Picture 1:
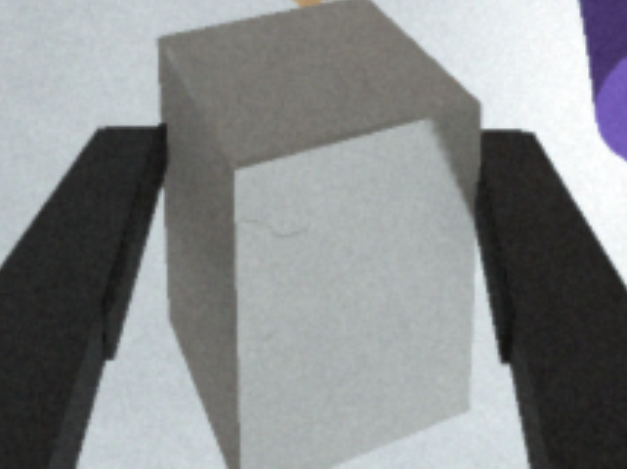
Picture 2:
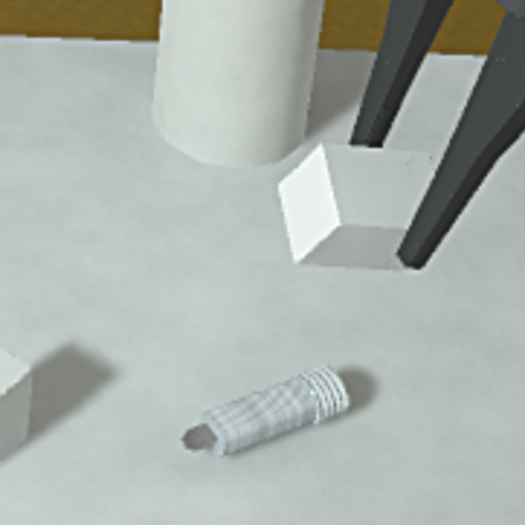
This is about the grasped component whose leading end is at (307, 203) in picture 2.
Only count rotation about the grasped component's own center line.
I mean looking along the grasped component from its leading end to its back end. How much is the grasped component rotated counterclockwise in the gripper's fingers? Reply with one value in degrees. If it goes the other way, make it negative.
-25.1
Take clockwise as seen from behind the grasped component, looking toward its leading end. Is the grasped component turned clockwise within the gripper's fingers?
No
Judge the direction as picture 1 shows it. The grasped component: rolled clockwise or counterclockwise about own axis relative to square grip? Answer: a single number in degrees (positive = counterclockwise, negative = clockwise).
25.1
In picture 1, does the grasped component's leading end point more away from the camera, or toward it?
Away
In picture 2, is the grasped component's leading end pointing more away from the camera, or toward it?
Toward
